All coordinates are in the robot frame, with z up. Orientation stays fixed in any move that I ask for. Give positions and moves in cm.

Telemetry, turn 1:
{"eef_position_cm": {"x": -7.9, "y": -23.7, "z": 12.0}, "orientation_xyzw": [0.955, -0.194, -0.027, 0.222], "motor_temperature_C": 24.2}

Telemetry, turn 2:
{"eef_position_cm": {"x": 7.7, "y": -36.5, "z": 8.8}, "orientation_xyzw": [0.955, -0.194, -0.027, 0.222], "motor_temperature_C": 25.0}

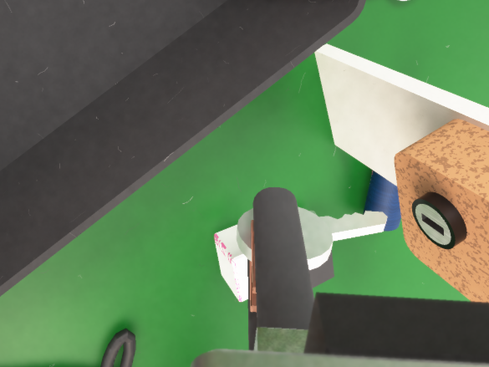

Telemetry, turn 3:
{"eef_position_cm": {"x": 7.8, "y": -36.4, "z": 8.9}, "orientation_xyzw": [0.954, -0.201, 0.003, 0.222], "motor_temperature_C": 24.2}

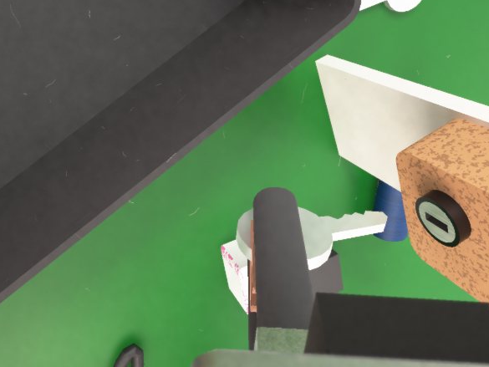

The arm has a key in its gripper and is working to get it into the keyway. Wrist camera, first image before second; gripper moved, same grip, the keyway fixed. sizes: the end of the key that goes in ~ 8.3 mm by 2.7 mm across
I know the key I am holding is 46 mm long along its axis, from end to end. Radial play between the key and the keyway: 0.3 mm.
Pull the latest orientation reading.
[0.954, -0.201, 0.003, 0.222]
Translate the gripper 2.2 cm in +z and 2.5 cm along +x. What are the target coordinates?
{"x": 10.3, "y": -36.4, "z": 11.1}
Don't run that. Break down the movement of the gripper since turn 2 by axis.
{"x": 0.1, "y": 0.1, "z": 0.1}
